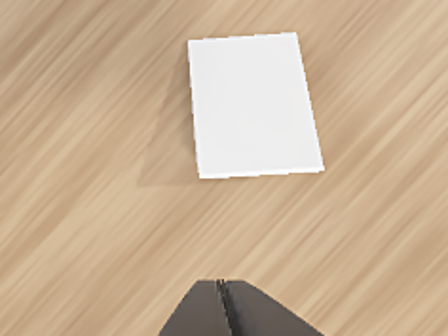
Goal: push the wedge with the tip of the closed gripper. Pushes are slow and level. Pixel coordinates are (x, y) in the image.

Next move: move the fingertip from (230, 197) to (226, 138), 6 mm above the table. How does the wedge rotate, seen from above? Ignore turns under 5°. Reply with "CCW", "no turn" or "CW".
CW
